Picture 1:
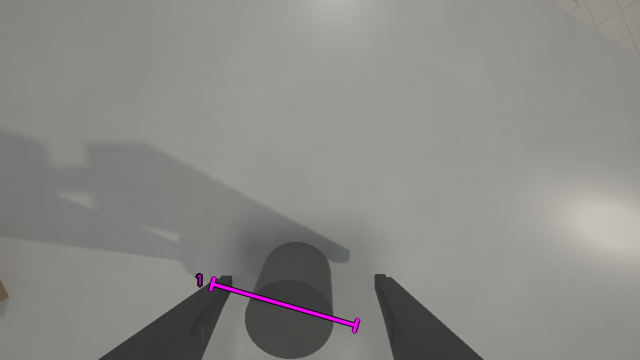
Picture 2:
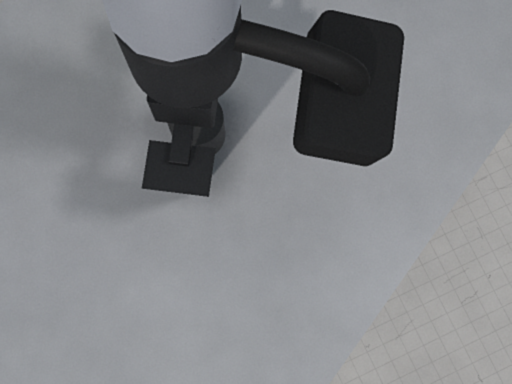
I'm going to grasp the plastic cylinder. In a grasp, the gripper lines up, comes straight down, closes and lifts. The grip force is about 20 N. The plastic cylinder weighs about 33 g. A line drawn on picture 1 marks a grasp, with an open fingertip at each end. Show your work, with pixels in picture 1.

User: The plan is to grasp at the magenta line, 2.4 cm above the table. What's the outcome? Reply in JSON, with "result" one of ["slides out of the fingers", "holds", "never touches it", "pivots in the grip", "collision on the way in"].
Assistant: Open fingertips: (212, 284) and (356, 325)
Way in: clear.
The fingers overlap it by 1.3 cm from their tips.
Width at the pads: 3.5 cm
Once gripped, the pads press on it head-on.
Weight: about 33 g
Center of mass: (293, 294), 0.3 cm horizontally from the middle of where it's gripped
The pads can hold that.
Answer: {"result": "holds"}
